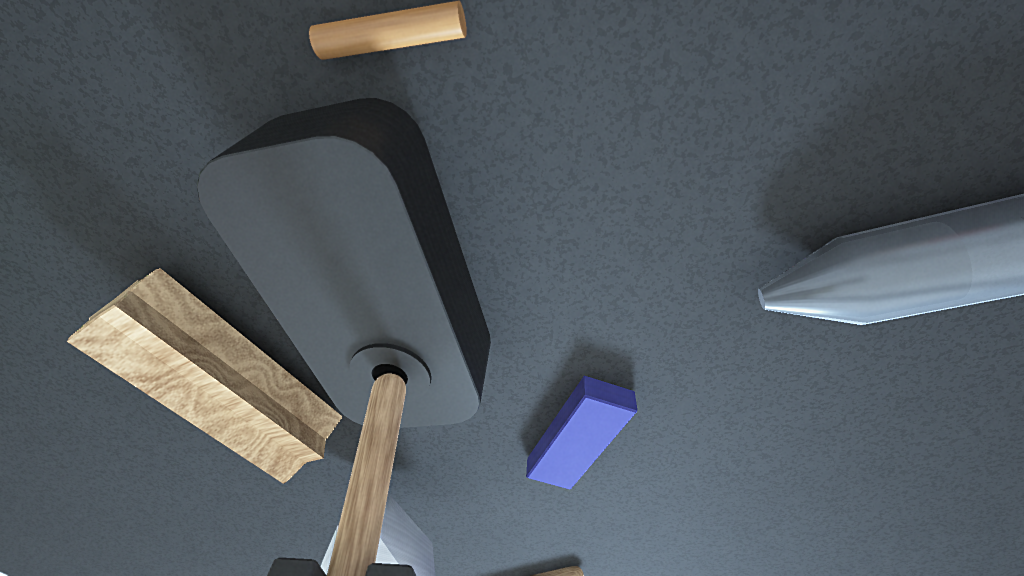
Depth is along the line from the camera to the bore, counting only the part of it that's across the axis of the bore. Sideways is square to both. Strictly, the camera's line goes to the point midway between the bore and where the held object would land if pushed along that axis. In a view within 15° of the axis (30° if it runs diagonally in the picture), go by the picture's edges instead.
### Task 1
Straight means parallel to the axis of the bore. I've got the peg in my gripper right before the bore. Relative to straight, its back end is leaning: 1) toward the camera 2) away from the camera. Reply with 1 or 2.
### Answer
2

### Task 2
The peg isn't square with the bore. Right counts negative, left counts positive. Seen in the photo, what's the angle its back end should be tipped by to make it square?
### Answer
7°
